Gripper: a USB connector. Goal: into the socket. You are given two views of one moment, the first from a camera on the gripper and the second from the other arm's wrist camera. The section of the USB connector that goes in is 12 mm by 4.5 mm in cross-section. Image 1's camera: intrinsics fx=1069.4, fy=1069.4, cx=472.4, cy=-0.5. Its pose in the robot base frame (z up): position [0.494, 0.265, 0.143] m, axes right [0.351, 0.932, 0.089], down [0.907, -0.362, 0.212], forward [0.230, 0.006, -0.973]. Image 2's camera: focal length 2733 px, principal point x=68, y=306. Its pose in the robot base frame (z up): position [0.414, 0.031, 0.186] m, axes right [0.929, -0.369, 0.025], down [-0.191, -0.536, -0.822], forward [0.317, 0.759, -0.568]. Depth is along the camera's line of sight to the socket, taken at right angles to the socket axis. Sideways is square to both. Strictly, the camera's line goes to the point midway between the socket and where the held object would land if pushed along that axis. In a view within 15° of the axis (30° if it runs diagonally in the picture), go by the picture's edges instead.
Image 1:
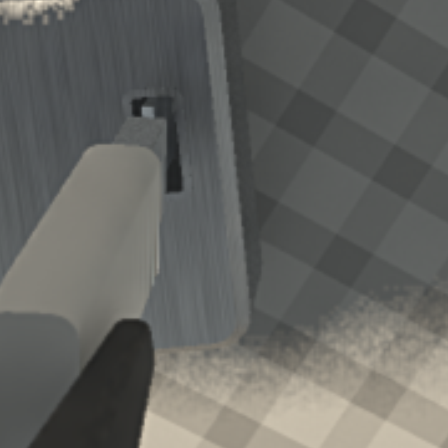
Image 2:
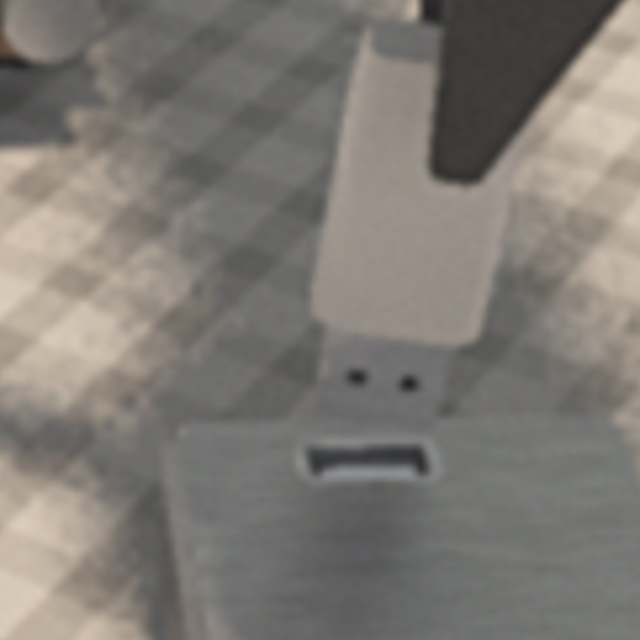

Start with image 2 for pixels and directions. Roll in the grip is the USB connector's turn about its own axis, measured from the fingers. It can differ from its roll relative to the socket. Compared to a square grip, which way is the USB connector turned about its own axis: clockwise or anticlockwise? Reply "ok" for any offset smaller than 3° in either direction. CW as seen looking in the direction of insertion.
clockwise
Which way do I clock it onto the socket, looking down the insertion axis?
Counterclockwise
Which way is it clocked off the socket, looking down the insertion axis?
Clockwise
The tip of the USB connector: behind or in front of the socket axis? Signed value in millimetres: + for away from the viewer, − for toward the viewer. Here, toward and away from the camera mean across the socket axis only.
0
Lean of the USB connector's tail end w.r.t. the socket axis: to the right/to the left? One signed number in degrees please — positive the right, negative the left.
+5
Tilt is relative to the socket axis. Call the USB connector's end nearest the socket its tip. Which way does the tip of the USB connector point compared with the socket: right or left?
Left
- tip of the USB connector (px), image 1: x=146, y=164
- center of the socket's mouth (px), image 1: x=157, y=145
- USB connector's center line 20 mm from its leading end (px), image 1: x=102, y=252
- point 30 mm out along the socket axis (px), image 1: x=95, y=254
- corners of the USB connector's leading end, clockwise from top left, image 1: x=127, y=115, x=167, y=117, x=165, y=211, x=126, y=209
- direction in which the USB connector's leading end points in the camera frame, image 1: [-0.07, -0.29, 0.95]
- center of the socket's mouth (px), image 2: x=368, y=461
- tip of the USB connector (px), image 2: x=373, y=412
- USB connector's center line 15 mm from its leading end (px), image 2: x=399, y=291
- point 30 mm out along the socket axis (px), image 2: x=395, y=213
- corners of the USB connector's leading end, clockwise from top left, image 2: x=314, y=391, x=432, y=406, x=433, y=433, x=314, y=418
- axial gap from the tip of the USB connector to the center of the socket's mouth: 6 mm
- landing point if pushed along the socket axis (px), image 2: x=368, y=461
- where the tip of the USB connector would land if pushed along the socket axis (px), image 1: x=157, y=145
